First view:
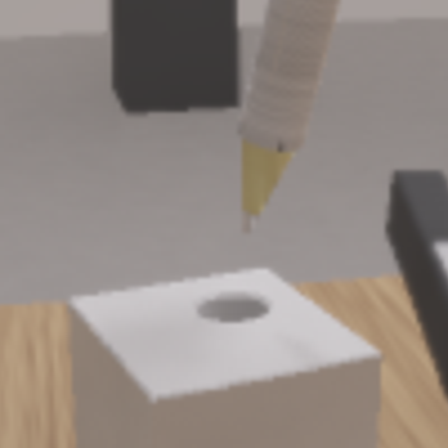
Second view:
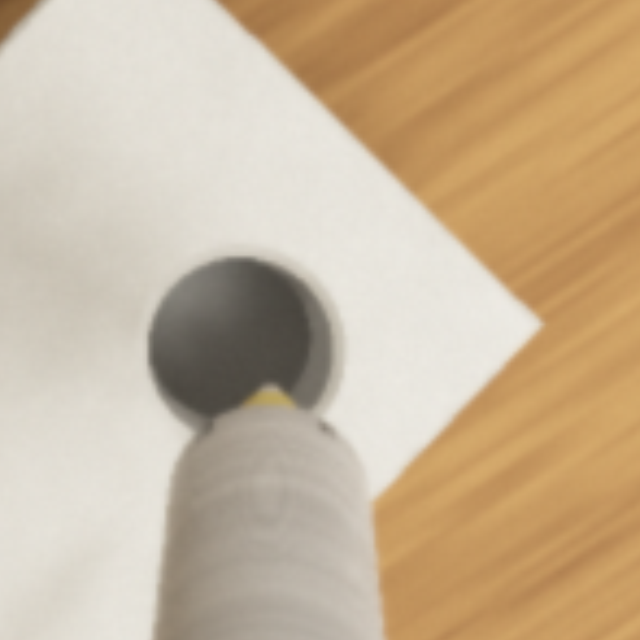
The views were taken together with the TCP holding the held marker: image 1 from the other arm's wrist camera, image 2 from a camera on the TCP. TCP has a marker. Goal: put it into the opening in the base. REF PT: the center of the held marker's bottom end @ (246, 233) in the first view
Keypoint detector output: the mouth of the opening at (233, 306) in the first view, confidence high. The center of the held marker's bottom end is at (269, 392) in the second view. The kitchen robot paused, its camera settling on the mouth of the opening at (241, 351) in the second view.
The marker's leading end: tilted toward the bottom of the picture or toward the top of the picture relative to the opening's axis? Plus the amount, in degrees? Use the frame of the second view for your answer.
Up, 15°

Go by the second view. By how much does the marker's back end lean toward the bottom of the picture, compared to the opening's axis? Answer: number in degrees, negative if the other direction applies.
15

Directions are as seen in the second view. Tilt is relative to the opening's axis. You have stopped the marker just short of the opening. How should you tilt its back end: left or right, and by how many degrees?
Right, 3°

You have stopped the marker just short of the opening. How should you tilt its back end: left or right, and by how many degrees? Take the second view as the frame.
Right, 3°

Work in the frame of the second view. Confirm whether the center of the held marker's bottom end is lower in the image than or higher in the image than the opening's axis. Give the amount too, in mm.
Lower, 3.2 mm

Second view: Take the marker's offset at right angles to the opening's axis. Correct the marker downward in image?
No
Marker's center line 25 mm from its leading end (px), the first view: (267, 149)
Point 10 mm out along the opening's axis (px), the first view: (232, 271)
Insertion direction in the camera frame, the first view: [0.03, 0.97, 0.24]
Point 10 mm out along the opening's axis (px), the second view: (244, 355)
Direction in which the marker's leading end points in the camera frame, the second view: [-0.01, -0.43, 0.90]
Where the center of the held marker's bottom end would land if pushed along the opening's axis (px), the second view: (259, 381)
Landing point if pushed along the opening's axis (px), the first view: (246, 305)
